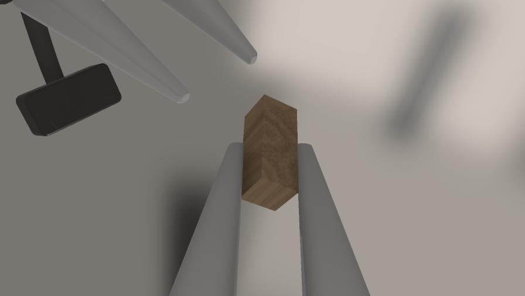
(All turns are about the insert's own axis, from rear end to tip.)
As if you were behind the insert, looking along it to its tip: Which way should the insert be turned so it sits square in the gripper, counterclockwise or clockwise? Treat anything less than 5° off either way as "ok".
counterclockwise
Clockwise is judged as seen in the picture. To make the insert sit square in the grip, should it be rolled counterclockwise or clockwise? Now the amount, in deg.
31° counterclockwise
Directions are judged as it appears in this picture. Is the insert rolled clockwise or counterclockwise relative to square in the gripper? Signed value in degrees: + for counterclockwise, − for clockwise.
-31
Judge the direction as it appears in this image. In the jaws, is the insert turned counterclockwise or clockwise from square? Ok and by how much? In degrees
31° clockwise
